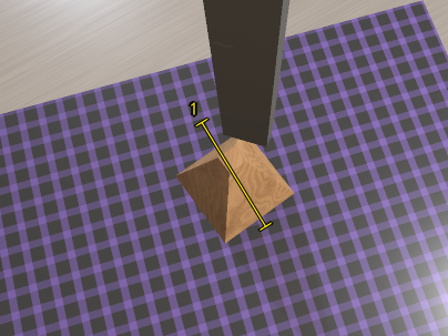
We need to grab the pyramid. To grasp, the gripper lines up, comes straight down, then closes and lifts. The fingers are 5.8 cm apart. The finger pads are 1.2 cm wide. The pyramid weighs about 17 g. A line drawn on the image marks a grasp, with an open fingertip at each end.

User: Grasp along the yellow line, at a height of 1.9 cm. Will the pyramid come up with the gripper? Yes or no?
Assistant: Yes
